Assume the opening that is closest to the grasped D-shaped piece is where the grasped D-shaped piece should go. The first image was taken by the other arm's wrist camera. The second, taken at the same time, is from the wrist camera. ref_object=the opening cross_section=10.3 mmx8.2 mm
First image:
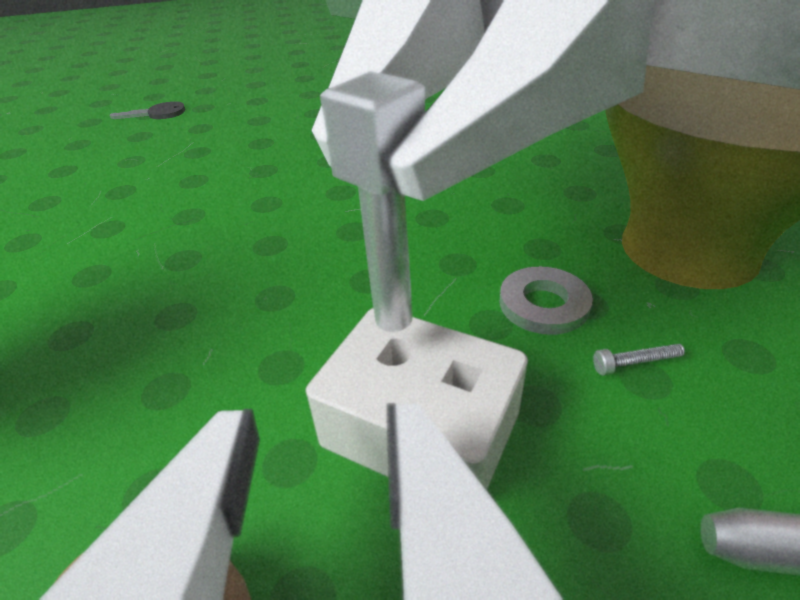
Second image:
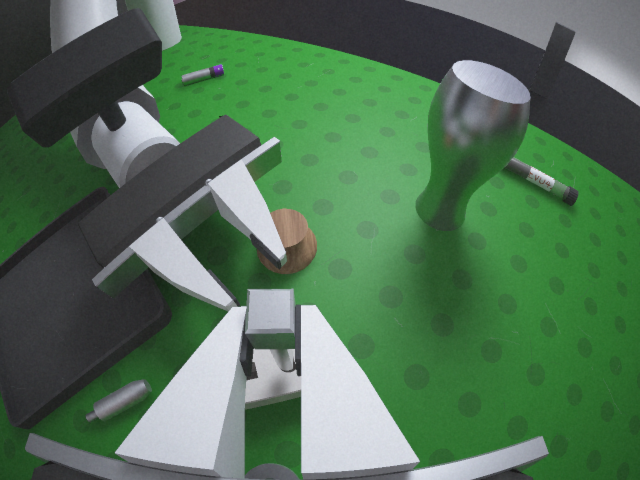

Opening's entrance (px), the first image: (393, 352)
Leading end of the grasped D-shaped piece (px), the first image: (393, 318)
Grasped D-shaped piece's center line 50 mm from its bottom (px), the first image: (376, 132)
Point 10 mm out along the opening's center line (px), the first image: (391, 325)
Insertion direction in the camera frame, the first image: [0.04, 0.76, 0.65]
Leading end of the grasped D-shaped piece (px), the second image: (286, 359)
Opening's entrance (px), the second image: (288, 362)
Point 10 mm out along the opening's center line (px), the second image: (286, 357)
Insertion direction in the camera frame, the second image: [-0.01, 0.56, 0.83]
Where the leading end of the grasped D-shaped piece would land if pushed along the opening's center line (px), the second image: (288, 365)
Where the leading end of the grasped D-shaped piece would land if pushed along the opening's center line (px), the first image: (395, 348)
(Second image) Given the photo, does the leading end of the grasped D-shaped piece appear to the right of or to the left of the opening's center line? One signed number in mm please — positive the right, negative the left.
0.4
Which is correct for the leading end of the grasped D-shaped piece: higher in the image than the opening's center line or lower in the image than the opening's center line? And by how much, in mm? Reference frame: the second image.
Lower, 1.4 mm
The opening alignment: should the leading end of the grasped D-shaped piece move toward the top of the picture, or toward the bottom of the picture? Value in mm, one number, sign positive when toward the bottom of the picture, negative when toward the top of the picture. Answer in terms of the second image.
-1.4
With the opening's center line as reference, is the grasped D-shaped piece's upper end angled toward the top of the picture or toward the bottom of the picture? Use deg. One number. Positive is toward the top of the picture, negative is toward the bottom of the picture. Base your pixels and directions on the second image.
1.0
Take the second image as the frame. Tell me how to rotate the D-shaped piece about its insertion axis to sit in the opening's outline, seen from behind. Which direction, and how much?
Counterclockwise, 13.5 degrees
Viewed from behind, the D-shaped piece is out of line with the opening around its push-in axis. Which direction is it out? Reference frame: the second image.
Clockwise
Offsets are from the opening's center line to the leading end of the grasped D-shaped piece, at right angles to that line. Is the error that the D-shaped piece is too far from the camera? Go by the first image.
Yes
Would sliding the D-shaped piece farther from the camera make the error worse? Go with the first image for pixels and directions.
Yes
